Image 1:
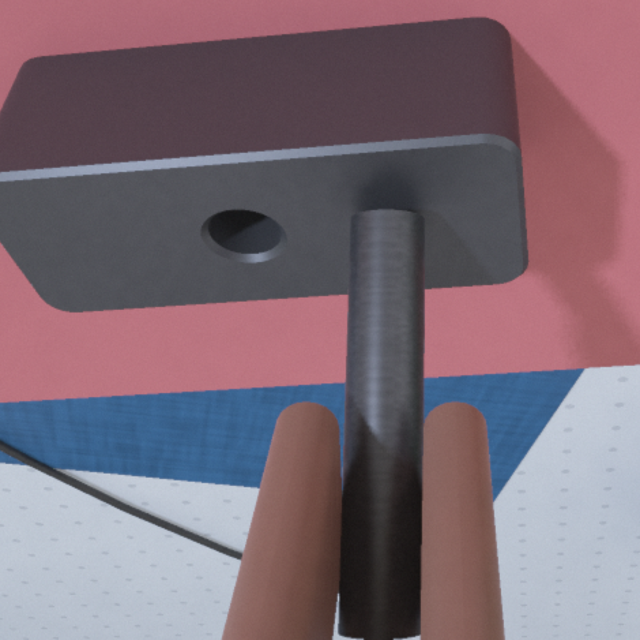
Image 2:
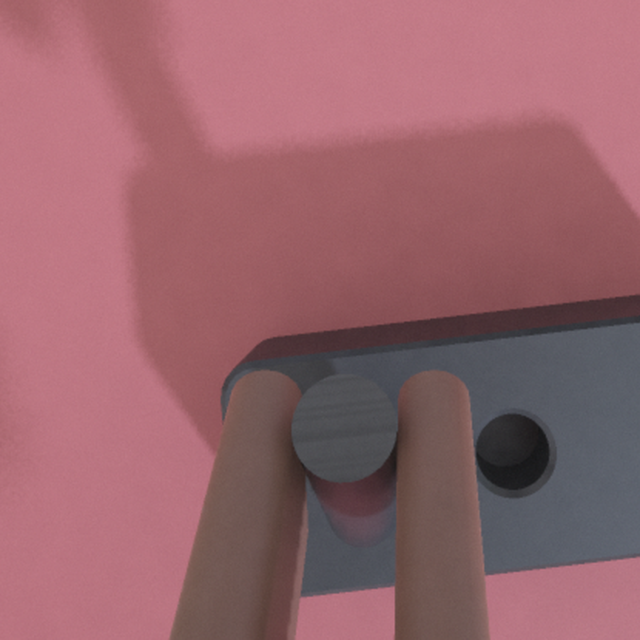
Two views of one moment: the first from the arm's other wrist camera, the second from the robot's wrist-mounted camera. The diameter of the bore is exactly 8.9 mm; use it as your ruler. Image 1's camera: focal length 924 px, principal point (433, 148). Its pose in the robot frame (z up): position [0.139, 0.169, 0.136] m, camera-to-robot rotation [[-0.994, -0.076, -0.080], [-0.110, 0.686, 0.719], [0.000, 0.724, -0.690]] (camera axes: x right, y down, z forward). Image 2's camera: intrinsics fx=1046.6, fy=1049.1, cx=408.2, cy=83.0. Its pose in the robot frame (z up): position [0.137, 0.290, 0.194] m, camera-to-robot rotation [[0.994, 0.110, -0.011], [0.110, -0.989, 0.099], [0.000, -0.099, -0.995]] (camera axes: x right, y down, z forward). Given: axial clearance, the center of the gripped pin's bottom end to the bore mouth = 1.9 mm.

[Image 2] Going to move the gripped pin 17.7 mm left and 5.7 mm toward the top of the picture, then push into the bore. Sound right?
No. That move goes the wrong way. Swing the gripped pin's rear end 25 degrees toward the bottom of the picture, pivoting on its leading end. Move the gripped pin 17.7 mm right and 5.7 mm toward the top of the picture. Then guide it straight in.
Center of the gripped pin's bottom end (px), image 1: (387, 219)
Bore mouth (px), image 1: (244, 236)
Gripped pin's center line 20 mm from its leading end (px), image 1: (384, 398)
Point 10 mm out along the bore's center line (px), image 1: (231, 306)
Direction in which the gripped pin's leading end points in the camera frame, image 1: [0.00, -0.94, 0.33]
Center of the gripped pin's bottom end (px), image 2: (363, 507)
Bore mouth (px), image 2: (513, 453)
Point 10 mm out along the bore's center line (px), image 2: (522, 476)
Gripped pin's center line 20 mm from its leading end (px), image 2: (356, 477)
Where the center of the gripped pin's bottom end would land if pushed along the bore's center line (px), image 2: (364, 502)
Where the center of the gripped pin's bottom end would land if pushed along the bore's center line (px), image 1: (388, 206)
